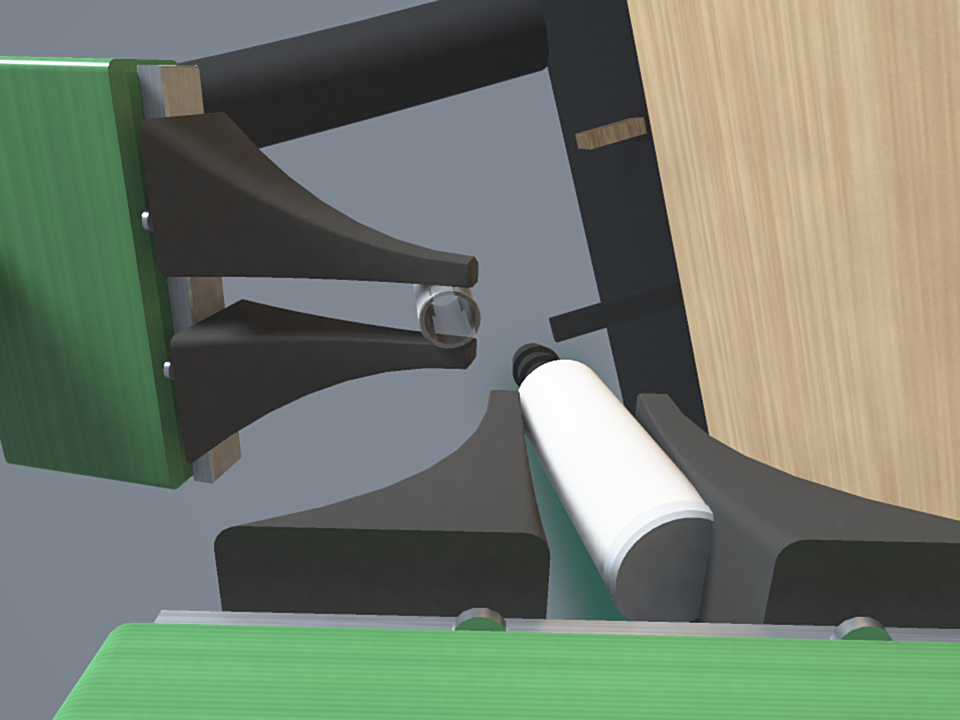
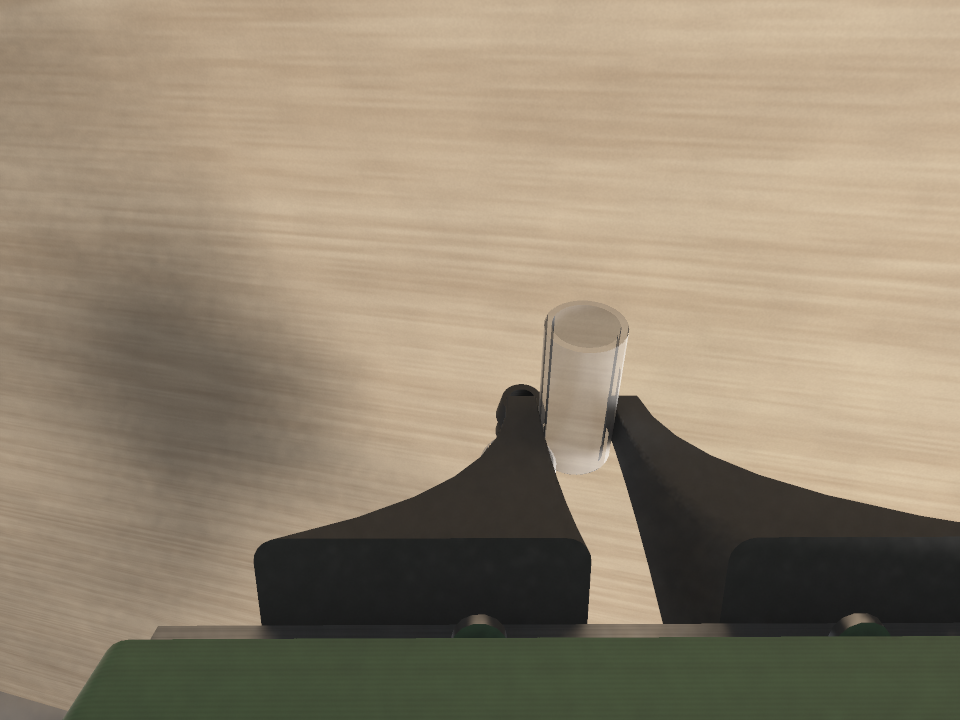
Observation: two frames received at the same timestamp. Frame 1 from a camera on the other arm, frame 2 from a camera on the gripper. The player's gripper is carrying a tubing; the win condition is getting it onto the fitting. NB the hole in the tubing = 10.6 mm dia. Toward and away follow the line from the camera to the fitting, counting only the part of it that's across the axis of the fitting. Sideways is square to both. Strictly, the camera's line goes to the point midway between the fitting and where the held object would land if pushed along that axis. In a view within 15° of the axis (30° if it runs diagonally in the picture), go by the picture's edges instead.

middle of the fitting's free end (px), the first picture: [530, 360]
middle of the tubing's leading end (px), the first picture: [450, 319]
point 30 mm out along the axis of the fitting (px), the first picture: [500, 316]
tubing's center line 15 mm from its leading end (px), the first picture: [444, 299]
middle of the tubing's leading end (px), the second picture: [572, 447]
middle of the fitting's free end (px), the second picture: [521, 398]
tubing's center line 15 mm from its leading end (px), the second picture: [579, 385]
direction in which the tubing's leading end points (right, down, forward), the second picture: [0.00, 0.75, 0.66]
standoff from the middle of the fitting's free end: 5.1 mm
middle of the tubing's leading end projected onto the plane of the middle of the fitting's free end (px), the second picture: [570, 465]
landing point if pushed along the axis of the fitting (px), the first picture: [453, 327]
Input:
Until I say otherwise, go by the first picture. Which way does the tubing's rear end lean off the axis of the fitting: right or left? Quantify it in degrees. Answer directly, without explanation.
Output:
3° right
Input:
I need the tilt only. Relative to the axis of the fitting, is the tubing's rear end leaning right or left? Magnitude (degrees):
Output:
3° right
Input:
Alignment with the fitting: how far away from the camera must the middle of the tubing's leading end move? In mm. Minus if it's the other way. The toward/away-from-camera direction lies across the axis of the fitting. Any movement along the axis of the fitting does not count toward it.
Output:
+15.2
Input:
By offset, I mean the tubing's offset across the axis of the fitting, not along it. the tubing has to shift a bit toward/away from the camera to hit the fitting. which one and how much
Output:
away, 15.2 mm
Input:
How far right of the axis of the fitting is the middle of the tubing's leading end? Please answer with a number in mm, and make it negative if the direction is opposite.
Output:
-10.0
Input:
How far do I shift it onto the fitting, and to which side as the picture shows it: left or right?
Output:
10.0 mm to the right
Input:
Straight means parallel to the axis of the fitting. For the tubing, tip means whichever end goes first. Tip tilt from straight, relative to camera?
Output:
2° toward the camera.
